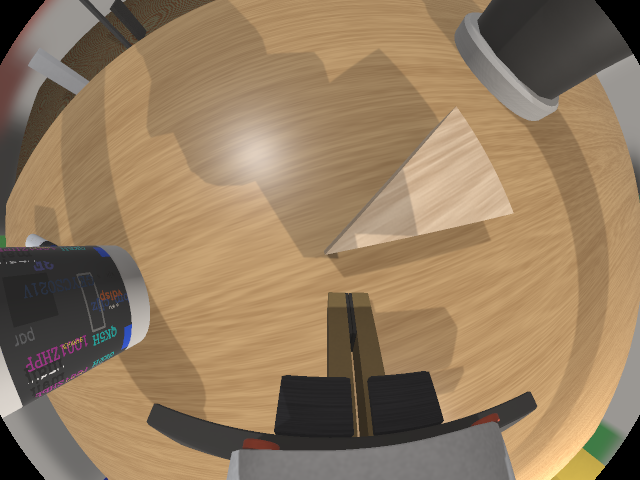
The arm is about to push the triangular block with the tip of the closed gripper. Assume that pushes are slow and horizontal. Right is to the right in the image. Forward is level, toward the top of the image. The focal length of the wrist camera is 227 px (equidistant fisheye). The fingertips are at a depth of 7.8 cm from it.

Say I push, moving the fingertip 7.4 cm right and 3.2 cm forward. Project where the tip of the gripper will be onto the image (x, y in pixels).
(505, 219)

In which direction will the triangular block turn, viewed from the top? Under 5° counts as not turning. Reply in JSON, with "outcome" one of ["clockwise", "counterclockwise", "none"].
{"outcome": "none"}

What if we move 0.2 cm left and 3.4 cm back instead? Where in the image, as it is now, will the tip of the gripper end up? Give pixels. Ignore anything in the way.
(339, 382)

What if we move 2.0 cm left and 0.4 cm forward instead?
(291, 292)
